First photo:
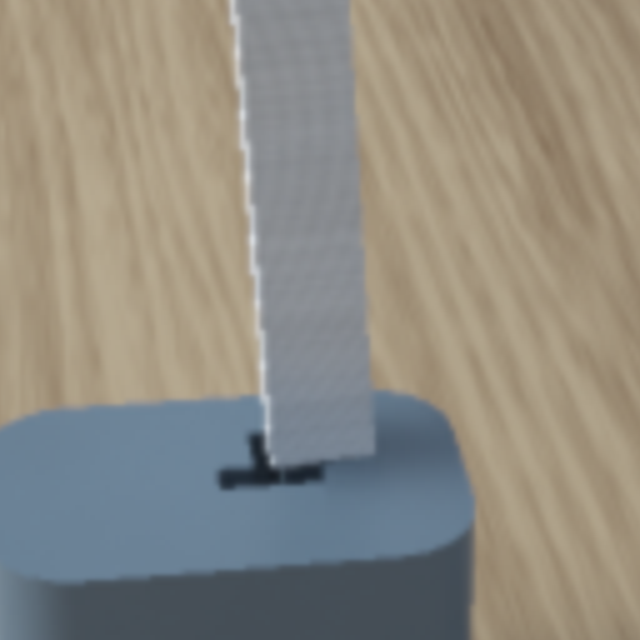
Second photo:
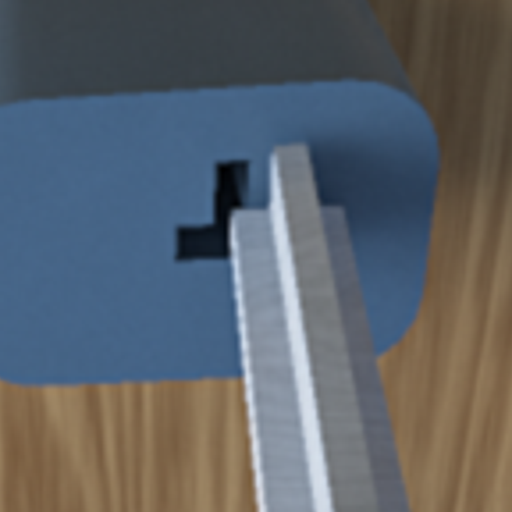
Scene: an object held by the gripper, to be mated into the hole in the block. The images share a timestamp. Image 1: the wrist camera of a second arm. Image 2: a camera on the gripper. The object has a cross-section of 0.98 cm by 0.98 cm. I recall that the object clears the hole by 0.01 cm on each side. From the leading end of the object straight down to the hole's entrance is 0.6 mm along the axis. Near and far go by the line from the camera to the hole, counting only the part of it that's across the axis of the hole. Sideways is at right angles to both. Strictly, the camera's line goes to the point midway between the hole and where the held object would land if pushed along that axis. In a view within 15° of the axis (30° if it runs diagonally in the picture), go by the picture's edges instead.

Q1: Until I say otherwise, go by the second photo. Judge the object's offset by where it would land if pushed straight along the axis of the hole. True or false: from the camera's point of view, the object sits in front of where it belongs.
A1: True
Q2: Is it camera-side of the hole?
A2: Yes.
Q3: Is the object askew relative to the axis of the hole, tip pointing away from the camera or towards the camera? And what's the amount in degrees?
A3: towards, 1.4°
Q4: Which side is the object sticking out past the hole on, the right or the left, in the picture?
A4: right
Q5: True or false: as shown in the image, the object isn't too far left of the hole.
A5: True
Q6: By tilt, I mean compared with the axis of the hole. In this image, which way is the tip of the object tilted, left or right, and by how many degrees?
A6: Right, 3.8 degrees
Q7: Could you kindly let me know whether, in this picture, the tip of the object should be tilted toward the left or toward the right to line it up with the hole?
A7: The tip should be tilted toward the left.
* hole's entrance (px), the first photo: (267, 458)
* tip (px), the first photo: (317, 438)
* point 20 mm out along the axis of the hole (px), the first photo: (265, 271)
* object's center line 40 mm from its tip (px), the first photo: (291, 62)
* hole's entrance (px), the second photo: (230, 210)
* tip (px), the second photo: (287, 190)
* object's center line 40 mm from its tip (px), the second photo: (334, 471)
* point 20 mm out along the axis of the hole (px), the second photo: (258, 324)
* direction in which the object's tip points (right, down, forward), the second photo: [0.11, -0.63, 0.77]
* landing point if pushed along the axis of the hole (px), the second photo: (286, 187)
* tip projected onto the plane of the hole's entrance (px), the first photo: (317, 443)
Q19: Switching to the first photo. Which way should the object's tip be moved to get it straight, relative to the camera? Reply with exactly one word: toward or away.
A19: toward
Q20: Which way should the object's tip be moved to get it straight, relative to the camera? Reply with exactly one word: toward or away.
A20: toward
